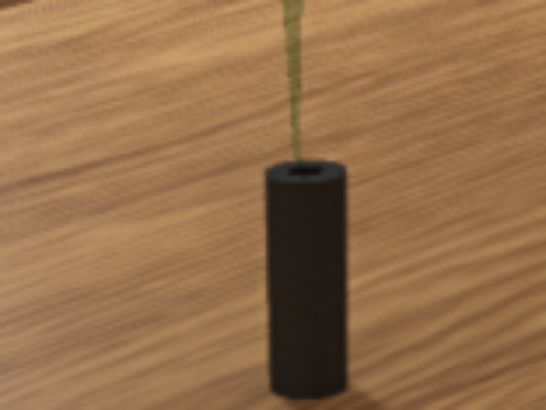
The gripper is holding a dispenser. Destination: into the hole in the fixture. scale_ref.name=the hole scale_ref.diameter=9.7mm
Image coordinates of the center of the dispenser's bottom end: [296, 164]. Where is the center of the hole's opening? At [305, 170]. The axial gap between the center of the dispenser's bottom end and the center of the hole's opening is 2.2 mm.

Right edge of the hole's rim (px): [323, 170]
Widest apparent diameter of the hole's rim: 37 px
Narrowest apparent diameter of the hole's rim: 10 px
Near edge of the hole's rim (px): [305, 176]
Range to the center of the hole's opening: 66.5 cm
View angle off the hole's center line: 74°
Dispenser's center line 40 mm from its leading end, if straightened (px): [293, 13]
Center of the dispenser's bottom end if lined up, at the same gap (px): [305, 163]
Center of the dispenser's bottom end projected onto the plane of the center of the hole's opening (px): [296, 172]
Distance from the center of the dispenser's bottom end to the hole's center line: 2.8 mm
